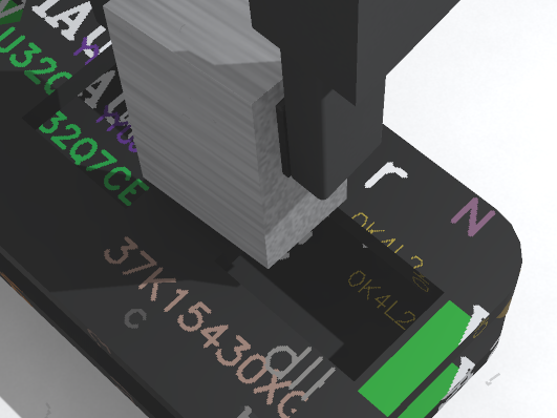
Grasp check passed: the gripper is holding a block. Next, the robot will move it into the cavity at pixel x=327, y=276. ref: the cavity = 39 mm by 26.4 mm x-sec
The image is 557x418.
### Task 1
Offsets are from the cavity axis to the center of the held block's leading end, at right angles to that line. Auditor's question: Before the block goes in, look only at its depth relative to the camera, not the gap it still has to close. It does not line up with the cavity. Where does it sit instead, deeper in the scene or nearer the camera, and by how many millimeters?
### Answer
Deeper in the scene, 20 mm
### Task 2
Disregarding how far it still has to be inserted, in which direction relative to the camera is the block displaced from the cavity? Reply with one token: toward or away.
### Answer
away
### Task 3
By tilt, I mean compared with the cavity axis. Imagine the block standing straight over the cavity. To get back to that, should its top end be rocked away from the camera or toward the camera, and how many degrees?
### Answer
Toward the camera, 8 degrees.
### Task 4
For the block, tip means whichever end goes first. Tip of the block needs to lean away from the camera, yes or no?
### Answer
Yes
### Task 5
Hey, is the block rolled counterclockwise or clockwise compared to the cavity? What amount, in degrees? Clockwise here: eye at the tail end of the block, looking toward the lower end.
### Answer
2° counterclockwise
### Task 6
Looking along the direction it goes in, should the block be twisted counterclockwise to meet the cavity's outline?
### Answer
No.
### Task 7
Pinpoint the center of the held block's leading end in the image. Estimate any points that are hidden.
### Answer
[243, 187]
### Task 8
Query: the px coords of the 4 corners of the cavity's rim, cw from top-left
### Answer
[214, 261], [303, 179], [444, 292], [354, 381]
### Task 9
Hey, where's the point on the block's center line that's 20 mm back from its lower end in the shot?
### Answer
[235, 118]
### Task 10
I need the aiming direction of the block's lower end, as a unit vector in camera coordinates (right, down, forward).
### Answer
[0.06, 0.51, 0.86]
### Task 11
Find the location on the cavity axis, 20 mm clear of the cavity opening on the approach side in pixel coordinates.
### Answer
[326, 225]
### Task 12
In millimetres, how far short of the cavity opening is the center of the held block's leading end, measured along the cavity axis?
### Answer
5 mm
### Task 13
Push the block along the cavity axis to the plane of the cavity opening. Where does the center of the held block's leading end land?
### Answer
[245, 200]
